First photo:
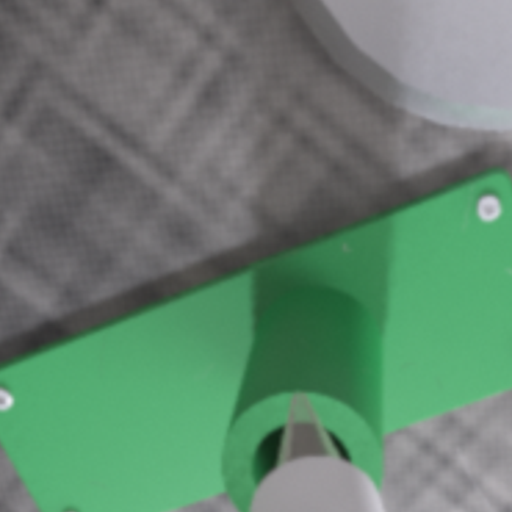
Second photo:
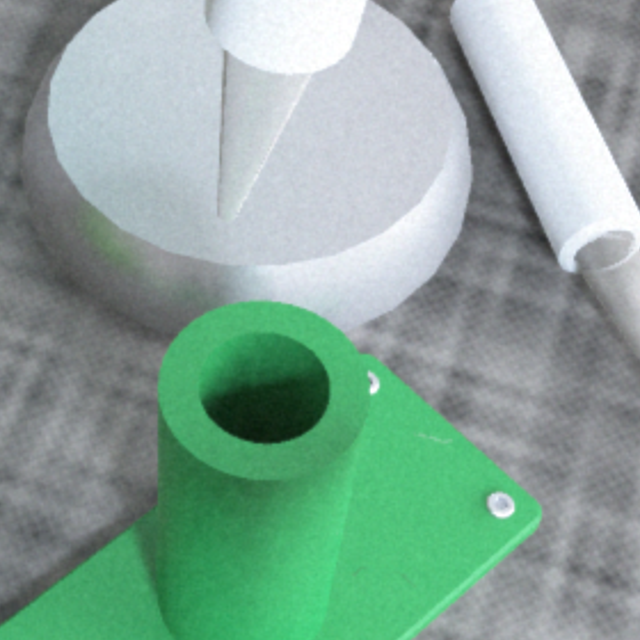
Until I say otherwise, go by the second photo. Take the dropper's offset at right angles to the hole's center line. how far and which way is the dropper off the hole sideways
6 mm left
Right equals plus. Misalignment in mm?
-6 mm
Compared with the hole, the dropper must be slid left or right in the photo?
Right
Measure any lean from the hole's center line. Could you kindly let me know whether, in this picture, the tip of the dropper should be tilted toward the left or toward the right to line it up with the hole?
The tip should be tilted toward the right.
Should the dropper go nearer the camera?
Yes
